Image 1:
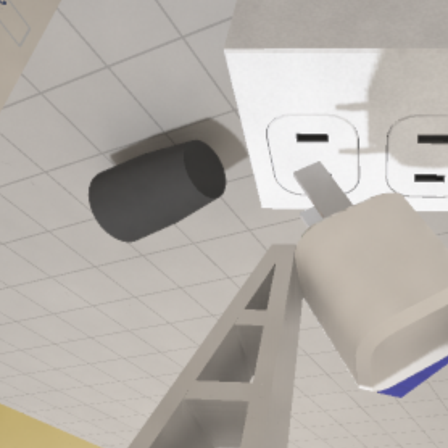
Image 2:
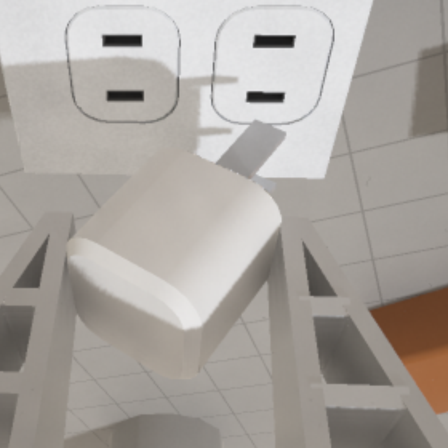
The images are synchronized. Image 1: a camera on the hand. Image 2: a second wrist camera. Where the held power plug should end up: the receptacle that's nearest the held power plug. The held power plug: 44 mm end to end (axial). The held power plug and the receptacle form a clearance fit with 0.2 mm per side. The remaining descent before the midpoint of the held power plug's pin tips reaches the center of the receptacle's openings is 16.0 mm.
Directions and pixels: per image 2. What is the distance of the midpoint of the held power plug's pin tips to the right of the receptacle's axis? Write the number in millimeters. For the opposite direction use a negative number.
-2.0

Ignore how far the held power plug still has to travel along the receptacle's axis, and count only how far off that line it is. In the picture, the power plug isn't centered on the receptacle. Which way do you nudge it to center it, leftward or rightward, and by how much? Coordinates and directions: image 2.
Rightward, 2.0 mm

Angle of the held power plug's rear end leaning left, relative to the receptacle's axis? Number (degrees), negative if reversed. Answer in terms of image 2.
+32

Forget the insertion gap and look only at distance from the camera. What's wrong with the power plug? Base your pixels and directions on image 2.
Too far from the camera.

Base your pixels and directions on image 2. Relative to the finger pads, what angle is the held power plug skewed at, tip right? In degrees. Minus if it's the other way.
+33
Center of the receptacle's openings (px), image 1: x=314, y=158
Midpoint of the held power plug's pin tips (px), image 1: x=308, y=188
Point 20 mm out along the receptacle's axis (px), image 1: x=306, y=222
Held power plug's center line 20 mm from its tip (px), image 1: x=354, y=252
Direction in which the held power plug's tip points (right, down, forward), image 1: [-0.49, -0.73, 0.48]
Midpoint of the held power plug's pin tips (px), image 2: x=266, y=154
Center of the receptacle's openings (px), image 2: x=269, y=70
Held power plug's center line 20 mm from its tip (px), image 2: x=209, y=221
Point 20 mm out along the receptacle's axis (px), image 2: x=276, y=141
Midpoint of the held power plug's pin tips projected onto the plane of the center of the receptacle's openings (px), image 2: x=261, y=98
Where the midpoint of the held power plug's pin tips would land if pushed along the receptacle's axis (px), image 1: x=315, y=137

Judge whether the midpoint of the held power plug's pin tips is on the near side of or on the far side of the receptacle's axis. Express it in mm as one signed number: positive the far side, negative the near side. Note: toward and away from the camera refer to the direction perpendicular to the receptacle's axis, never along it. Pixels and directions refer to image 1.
-6.6

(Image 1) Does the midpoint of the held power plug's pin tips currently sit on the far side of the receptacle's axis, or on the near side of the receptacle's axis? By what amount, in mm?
6.6 mm to the near side
